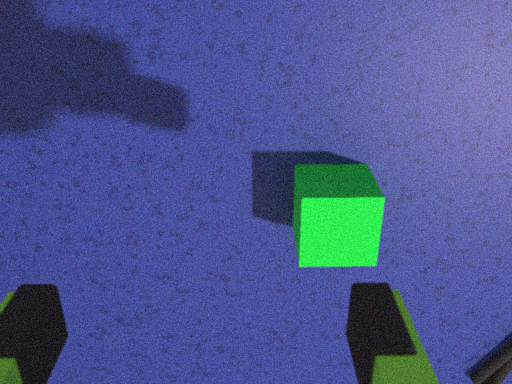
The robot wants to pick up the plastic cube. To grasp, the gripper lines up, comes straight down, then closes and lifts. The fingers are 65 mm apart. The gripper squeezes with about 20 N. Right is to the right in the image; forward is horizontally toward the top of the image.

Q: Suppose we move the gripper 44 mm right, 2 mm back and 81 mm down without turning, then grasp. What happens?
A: It's held firmly, and lifts cleanly.
